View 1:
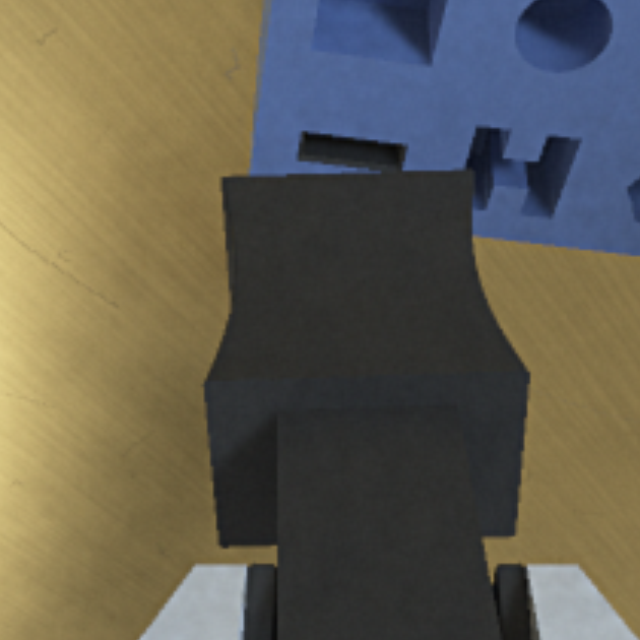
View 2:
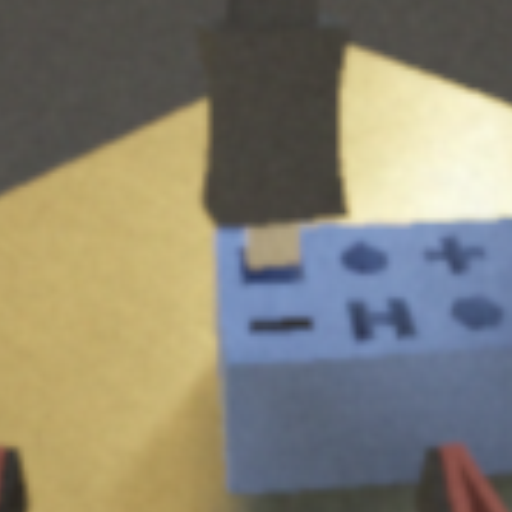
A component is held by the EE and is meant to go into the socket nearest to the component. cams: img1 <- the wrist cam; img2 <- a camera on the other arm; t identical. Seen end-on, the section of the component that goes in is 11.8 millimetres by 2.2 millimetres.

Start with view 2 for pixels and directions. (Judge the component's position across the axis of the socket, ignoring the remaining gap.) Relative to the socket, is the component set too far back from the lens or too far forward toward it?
Too far back from the lens, 3.6 mm.

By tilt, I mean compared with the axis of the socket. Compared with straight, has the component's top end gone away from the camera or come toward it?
Away

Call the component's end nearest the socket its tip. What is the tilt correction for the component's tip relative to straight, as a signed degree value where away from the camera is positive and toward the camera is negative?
+15.0°

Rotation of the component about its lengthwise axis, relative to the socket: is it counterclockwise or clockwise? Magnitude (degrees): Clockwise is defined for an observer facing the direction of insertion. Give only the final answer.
9.3 deg counterclockwise

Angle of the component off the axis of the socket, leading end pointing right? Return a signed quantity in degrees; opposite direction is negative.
1.3

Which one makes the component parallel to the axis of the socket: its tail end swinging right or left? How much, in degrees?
1.3 deg right

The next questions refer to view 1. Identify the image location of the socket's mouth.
[352, 152]

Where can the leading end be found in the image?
[344, 202]

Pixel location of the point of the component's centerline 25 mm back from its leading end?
[353, 304]

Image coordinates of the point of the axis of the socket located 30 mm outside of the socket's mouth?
[351, 311]

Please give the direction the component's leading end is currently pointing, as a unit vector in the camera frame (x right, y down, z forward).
[-0.05, -0.59, 0.80]

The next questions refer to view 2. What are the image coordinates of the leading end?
[274, 263]

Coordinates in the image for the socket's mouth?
[281, 324]

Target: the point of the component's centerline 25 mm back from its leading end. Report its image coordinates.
[273, 154]

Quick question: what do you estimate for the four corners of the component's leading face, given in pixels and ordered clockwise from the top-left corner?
[248, 264], [296, 259], [299, 262], [250, 267]

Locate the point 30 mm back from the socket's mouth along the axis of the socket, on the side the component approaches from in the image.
[283, 214]

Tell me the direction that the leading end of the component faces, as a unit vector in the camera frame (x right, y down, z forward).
[0.03, 0.96, 0.29]

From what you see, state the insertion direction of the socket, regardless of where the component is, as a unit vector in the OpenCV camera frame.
[0.03, 0.85, 0.53]

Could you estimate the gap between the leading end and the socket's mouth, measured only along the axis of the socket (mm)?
14.6

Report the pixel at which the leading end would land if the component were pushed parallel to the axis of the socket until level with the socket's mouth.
[273, 314]

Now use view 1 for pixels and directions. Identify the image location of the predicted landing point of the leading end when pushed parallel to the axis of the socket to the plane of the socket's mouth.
[345, 129]
